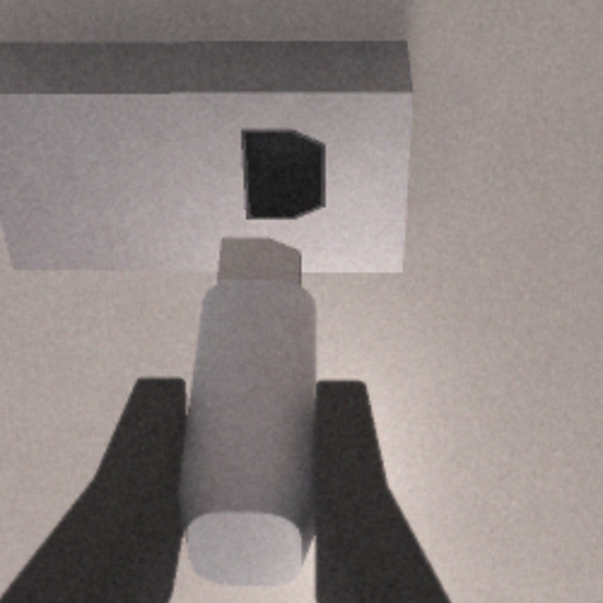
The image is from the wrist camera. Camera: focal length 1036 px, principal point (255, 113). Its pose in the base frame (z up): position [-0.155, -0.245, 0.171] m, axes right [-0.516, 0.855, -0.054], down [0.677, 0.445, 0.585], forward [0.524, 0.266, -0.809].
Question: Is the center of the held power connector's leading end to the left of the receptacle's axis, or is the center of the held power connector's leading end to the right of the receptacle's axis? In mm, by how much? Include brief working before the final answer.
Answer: Leading end at (263, 278), receptacle at (284, 175)
Gap along the axis ≈ 21.4 mm
Pushed straight in, it lands at (268, 199)
Its miss has a component of 14.8 px to the left
Scale that way ≈ 5.19 px/mm
Offset = 14.8 / 5.19 = 2.9 mm
Final answer: Left, 2.9 mm

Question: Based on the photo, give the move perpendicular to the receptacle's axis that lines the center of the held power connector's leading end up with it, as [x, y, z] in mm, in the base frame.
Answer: [-6.9, -0.6, 0.0]

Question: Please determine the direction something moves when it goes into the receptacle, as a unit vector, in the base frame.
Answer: [0.00, 0.00, -1.00]

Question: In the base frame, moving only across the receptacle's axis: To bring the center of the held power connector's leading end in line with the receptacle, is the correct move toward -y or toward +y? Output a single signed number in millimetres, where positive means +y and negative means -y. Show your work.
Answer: Move to the right ≈ 2.9 mm, along [-0.49, 0.87, 0.00]
Move away from the viewer ≈ -6.3 mm, along [0.87, 0.49, 0.00]
y: 2.9 × 0.87 + -6.3 × 0.49 = -0.6 mm
Final answer: -0.6

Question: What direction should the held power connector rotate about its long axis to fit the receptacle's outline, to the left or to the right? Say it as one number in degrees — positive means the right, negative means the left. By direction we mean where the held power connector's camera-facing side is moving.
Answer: 0

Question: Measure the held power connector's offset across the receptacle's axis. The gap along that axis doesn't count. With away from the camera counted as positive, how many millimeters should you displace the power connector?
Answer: -6.3 mm

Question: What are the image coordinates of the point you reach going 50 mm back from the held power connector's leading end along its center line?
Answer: (245, 535)

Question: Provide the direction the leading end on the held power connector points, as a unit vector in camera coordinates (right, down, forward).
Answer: [0.05, -0.59, 0.81]

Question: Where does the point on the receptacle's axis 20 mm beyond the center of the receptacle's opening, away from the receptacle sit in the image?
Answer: (281, 248)

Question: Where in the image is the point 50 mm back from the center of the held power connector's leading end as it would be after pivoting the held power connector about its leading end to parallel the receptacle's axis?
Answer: (245, 535)

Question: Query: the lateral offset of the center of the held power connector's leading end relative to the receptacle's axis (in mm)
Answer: 6.9 mm
